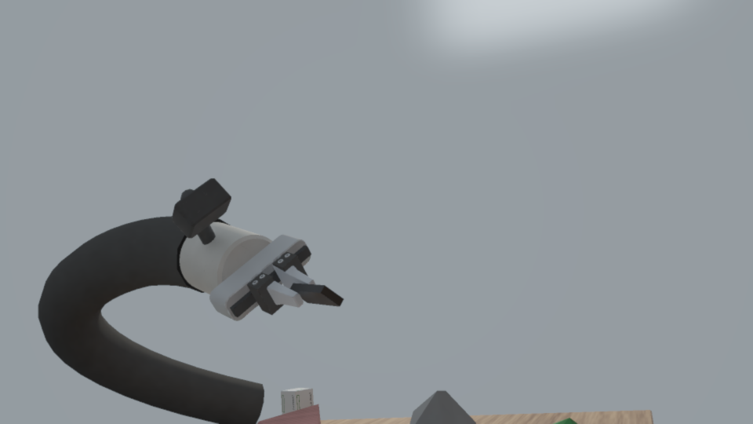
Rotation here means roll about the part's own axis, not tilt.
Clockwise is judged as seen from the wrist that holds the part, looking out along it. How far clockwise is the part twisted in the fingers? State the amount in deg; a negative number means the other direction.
19.9

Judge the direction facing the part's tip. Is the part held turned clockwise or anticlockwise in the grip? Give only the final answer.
Anticlockwise

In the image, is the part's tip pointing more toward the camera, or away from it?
Toward
